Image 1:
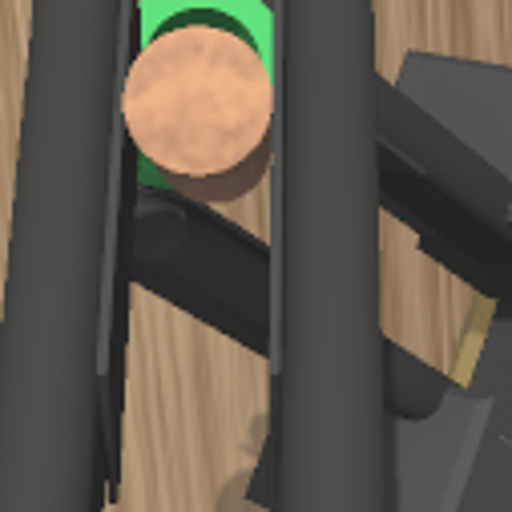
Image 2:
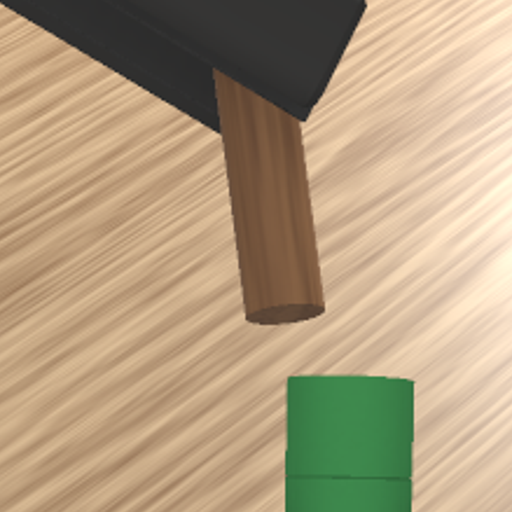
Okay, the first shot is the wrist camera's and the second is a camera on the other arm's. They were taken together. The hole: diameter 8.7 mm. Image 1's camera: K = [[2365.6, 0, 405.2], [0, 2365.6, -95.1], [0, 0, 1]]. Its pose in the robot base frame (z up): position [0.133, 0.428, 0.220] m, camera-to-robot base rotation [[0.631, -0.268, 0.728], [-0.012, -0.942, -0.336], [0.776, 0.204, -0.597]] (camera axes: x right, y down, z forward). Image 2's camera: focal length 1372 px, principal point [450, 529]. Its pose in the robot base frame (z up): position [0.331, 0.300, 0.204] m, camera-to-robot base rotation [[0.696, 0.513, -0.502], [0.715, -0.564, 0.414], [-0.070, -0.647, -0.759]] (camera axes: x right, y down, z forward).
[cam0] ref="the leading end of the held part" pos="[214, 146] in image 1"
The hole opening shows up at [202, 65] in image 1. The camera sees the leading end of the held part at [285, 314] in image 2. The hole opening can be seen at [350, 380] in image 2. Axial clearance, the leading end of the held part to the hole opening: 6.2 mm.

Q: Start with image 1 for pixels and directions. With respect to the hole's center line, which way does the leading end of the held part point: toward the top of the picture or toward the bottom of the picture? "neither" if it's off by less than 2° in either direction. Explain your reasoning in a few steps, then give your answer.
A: Leading end at [214, 146]
30 mm back along its center line: [201, 111]
If it were straight, that would be at [283, 57]
The difference has a component of 55.6 px toward the bottom of the picture
At about 17.13 px/mm, that's 55.6 / 17.13 = 3.2 mm
Its back end leans asin(3.2 / 30) = 6° that way, so its leading end points toward the top of the picture
=> up
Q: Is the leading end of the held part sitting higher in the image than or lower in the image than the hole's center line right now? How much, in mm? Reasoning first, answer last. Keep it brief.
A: Leading end at [214, 146], hole at [202, 65]
Gap along the axis ≈ 6.2 mm
Pushed straight in, it lands at [202, 161]
Its miss has a component of 95.7 px toward the bottom of the picture
Scale that way ≈ 13.61 px/mm
Offset = 95.7 / 13.61 = 7.0 mm
=> lower, 7.0 mm
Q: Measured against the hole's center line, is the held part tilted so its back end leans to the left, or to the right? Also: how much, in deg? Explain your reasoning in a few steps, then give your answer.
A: Leading end at [214, 146]
30 mm back along its center line: [201, 111]
If it were straight, that would be at [283, 57]
The difference has a component of 79.1 px to the left
At about 17.3 px/mm, that's 79.1 / 17.3 = 4.6 mm
Its back end leans asin(4.6 / 30) = 9° that way, so its leading end points to the right
=> left, 9°
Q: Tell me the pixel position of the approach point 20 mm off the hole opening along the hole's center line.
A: [242, 2]
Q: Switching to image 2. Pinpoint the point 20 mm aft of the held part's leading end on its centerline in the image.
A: [260, 121]
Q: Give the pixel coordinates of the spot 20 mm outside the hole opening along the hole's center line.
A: [354, 183]
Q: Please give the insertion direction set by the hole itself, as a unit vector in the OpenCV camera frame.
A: [-0.02, 1.00, 0.03]
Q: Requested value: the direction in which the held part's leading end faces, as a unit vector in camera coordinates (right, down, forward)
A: [0.14, 0.99, -0.07]
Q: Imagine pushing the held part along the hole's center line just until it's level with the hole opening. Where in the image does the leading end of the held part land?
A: [284, 376]
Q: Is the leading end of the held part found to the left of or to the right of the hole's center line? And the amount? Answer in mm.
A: left, 6.7 mm
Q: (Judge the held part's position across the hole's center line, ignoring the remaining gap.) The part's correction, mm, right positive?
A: 6.7 mm
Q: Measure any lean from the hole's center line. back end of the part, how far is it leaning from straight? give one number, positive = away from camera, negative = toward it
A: +7°
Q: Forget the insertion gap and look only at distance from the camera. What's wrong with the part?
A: Too close to the camera.
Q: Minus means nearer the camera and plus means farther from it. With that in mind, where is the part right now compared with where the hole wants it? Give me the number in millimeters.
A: -2.2 mm
